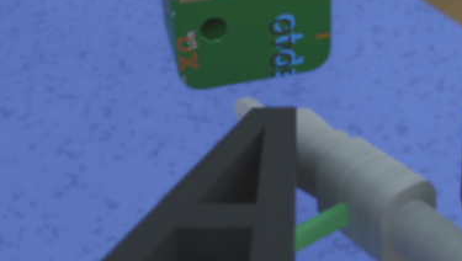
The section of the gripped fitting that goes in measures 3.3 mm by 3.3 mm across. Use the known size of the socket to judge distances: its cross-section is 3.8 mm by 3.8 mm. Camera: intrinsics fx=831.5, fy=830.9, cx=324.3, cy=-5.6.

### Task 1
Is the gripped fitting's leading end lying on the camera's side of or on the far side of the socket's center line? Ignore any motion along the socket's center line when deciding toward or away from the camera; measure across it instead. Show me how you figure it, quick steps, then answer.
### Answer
Tip at [237, 103], socket at [213, 29]
Gap along the axis ≈ 15.5 mm
Pushed straight in, it lands at [216, 43]
Its miss has a component of 14.0 px away from the camera
Scale that way ≈ 5.7 px/mm
Offset = 14.0 / 5.7 = 2.5 mm
Answer: Far side

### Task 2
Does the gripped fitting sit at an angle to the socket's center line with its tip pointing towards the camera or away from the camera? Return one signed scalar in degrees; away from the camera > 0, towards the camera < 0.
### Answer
+2

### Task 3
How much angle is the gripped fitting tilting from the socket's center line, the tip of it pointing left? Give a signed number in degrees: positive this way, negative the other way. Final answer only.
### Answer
+21
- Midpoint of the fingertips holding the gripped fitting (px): [380, 152]
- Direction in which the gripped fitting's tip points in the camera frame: [-0.60, -0.28, 0.75]
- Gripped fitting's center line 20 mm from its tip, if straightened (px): [275, 204]
